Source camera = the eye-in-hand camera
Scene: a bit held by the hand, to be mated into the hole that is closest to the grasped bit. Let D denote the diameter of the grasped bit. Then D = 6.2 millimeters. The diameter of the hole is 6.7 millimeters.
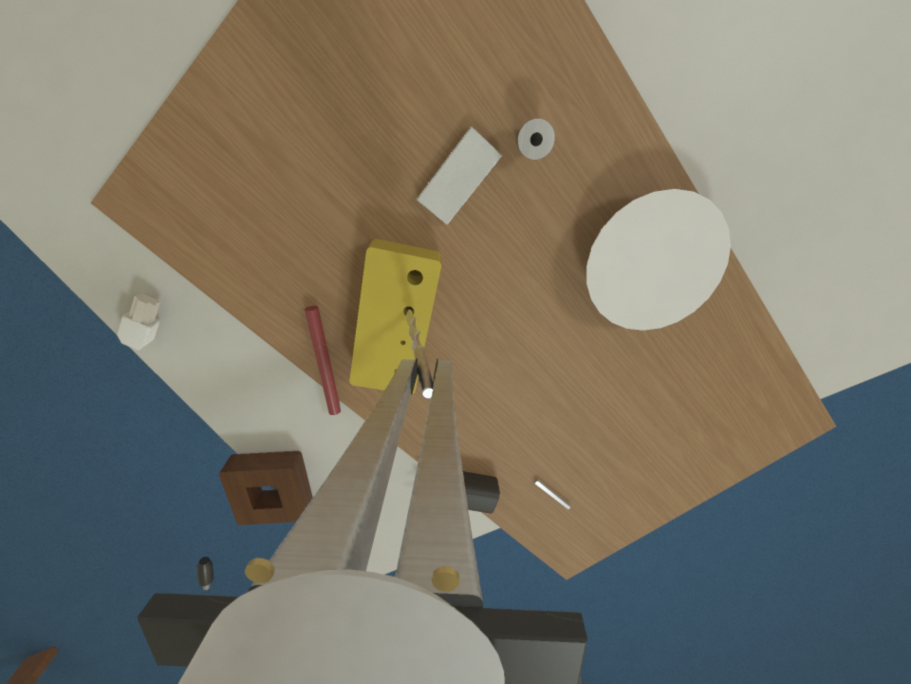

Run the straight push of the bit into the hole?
No. Tilt the bit's rear end 10 deg left and 5 deg closer to the camera, pivoting on its leading end. Shift the bit 1 mm left. Then slide it straight in.
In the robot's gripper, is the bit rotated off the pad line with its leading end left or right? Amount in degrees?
14 deg left
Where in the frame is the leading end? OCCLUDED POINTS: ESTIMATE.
(410, 313)
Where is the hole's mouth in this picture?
(408, 311)
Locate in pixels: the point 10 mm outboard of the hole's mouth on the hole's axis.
(407, 317)
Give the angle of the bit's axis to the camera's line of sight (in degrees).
29
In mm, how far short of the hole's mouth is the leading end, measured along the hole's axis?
2 mm
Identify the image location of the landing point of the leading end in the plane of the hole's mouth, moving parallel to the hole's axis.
(410, 312)
